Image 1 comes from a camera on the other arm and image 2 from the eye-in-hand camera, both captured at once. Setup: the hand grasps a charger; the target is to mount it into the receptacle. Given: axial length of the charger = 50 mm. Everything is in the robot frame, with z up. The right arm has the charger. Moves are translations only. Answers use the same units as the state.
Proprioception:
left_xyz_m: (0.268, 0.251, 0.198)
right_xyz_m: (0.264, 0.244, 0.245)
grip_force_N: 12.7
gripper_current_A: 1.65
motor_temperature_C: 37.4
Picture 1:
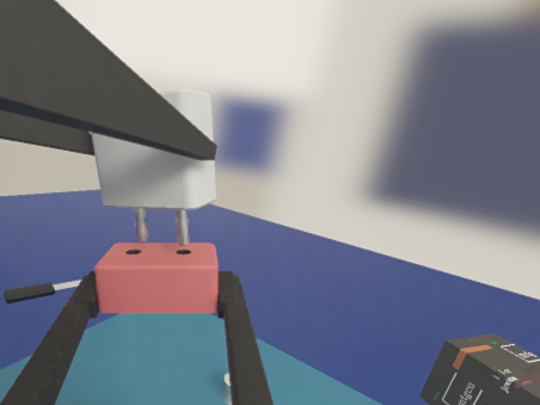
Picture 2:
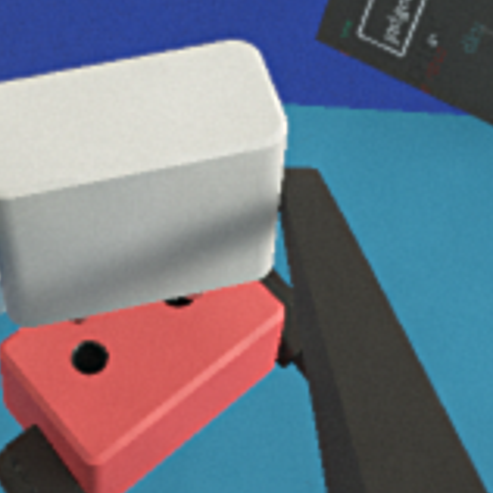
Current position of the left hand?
(0.268, 0.251, 0.198)
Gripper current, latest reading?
1.65 A
